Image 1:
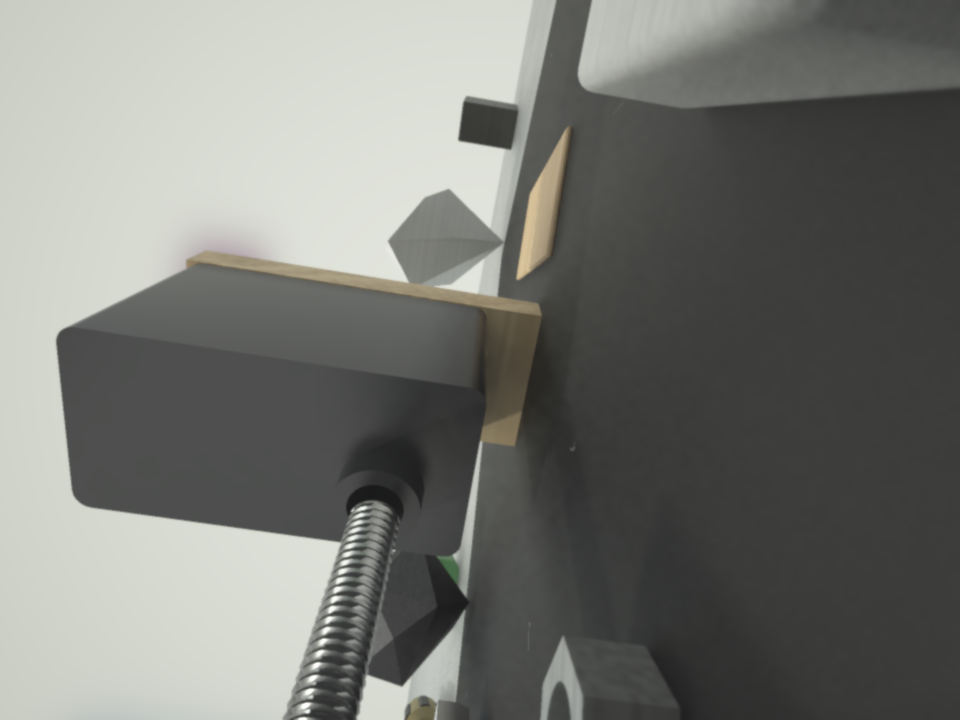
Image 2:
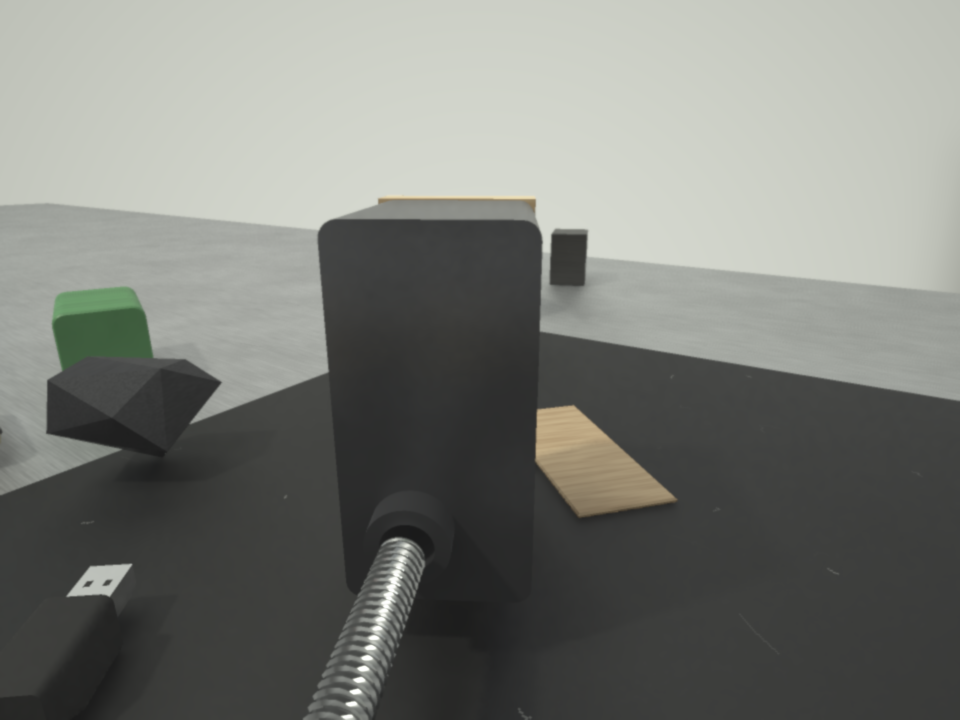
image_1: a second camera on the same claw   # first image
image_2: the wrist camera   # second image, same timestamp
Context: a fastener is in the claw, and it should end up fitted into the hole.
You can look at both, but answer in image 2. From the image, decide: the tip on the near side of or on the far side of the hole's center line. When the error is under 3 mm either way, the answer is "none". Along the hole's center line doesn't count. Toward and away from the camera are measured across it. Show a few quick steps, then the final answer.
Image 2: tip at [402, 556], hole at [406, 549]
Image 1: tip at [374, 518], hole at [375, 509]
Let g be the gap along the axis, d the offset away from image 2's camera, and s the offset to the right in image 2
s ≈ -0.4 mm
In image 2 it looks 1.3 mm out along the axis: 0.6 g + 0.8 d = 1.3
In image 1 it looks 0.4 mm across the axis (right is positive): 0.99 d + 0.13 s = 0.4
Solving: g = 1.6 mm, d = 0.5 mm
Final answer: none

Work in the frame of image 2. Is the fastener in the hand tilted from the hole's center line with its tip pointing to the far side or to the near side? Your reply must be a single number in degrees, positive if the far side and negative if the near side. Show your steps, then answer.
If it were straight, the fastener would be seen about 38° from end-on
It's seen about 39° from end-on
Its back end leans 39 - 38 = 1° to the far side, so its tip points to the near side
Final answer: -1

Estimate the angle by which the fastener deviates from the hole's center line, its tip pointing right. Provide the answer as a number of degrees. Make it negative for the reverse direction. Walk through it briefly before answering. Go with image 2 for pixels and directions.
Tip at [402, 556]
20 mm back along its center line: [364, 652]
If it were straight, that would be at [374, 653]
The difference has a component of 9.5 px left
At about 7.71 px/mm, that's 9.5 / 7.71 = 1.2 mm
Its back end leans asin(1.2 / 20) = 3° that way, so its tip points right
Final answer: +3
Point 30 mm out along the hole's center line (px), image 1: [328, 668]
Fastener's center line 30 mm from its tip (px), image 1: [327, 696]
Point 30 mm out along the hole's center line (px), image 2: [362, 707]
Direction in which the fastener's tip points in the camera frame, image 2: [0.12, -0.32, 0.94]
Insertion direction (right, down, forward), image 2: [0.06, -0.31, 0.95]
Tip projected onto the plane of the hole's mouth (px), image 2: [403, 550]
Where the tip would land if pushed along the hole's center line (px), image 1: [376, 512]

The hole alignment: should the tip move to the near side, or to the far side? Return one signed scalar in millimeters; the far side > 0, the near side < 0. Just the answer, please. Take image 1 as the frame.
-0.5
